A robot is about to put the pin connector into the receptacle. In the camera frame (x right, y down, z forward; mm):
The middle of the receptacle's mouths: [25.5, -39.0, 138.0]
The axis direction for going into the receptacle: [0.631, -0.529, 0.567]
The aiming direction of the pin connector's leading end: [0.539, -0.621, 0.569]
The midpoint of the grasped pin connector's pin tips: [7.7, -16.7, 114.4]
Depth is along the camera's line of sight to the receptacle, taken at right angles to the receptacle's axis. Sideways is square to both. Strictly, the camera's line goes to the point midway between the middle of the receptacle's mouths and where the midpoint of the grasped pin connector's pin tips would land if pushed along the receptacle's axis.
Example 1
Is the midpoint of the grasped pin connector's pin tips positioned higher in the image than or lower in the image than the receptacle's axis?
Lower
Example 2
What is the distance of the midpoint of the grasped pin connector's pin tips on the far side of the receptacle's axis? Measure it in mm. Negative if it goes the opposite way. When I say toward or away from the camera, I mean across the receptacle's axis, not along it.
-4
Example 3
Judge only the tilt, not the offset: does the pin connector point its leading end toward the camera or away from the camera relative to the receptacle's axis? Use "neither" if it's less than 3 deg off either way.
neither
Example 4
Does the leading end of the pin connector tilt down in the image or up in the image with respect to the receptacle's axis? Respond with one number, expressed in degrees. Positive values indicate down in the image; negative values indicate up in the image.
-7
